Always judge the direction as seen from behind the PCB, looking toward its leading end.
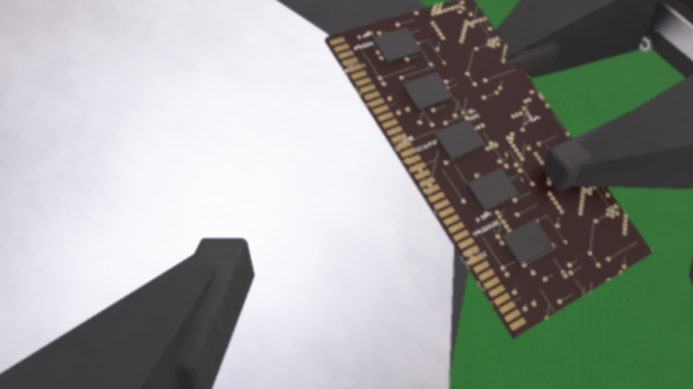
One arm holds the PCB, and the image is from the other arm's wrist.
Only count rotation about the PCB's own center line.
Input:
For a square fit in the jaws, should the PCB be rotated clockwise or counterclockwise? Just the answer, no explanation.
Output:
Clockwise

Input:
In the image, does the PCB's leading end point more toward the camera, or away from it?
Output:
Toward
